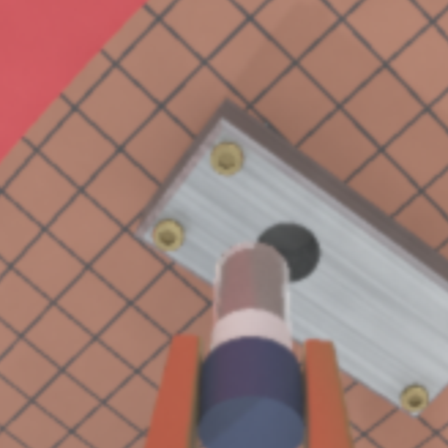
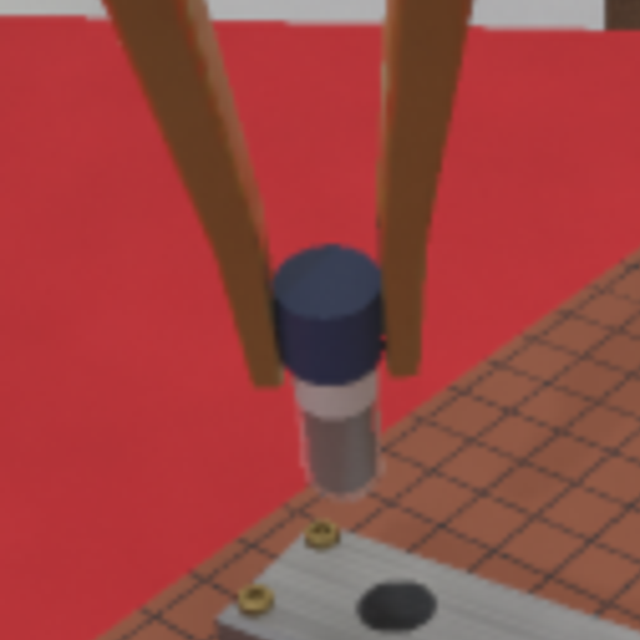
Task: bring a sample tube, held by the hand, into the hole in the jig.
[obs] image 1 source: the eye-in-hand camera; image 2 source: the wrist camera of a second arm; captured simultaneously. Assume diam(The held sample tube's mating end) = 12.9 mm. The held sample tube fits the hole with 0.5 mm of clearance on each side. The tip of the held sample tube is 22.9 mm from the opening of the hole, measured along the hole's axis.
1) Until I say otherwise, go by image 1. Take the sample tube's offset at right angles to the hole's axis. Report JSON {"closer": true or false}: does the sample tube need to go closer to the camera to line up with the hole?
{"closer": false}
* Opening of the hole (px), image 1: (287, 253)
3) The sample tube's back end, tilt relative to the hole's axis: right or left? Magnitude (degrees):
1 degree right
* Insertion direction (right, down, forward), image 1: [-0.03, -0.43, 0.90]
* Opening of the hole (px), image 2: (396, 606)
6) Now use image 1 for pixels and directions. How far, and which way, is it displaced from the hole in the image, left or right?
6.8 mm left
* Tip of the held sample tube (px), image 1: (251, 267)
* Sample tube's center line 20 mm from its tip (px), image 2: (336, 384)
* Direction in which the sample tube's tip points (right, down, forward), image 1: [-0.04, -0.61, 0.79]
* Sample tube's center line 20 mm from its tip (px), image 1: (251, 342)
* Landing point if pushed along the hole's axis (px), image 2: (355, 582)
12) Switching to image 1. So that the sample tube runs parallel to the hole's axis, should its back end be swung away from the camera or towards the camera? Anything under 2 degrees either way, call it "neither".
Towards
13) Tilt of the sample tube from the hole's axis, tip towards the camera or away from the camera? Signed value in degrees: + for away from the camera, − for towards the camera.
-12
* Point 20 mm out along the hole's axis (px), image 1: (288, 297)
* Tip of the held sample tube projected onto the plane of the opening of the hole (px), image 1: (254, 219)
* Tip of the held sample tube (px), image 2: (343, 474)
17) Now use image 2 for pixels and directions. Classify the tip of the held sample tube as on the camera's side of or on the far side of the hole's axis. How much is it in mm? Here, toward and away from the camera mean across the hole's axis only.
7.6 mm to the far side
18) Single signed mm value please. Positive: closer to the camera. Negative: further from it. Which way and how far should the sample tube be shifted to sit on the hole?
7.6
